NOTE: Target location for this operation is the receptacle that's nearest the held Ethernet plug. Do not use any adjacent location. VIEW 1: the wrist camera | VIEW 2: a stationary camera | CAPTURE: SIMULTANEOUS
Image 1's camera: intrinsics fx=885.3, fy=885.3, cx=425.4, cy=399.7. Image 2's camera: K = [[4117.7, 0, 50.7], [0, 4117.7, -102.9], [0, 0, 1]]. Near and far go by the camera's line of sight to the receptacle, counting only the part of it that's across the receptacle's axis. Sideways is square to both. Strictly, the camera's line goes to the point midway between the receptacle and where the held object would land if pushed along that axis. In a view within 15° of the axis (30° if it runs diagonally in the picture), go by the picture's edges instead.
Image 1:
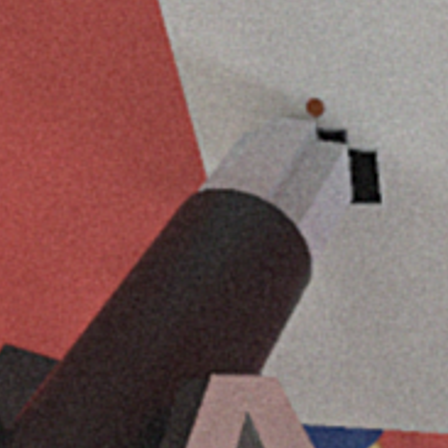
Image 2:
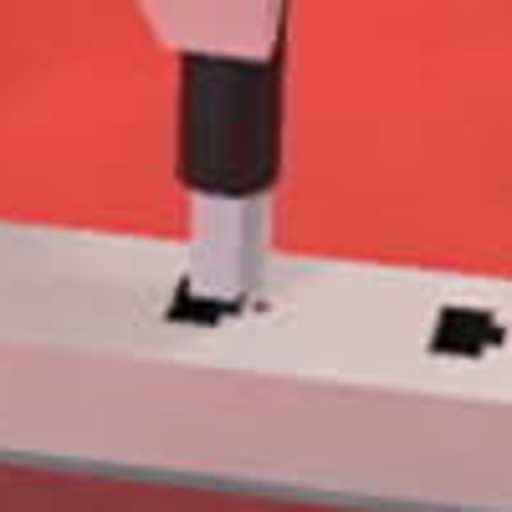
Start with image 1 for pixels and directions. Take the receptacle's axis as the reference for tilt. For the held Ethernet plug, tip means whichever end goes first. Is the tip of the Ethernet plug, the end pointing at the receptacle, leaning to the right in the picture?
Yes

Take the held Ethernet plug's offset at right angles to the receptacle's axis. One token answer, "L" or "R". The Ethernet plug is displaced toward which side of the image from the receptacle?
L

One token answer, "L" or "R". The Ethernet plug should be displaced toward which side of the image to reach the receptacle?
R

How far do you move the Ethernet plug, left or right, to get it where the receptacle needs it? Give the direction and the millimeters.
3.3 mm right

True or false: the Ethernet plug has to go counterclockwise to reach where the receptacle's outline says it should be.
True.

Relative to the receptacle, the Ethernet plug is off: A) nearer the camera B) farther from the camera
A

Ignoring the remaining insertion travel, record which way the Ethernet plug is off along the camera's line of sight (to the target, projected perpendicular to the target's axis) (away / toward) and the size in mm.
Toward, 1.5 mm

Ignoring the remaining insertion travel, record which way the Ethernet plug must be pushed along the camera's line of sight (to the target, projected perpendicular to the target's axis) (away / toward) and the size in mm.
Away, 1.5 mm
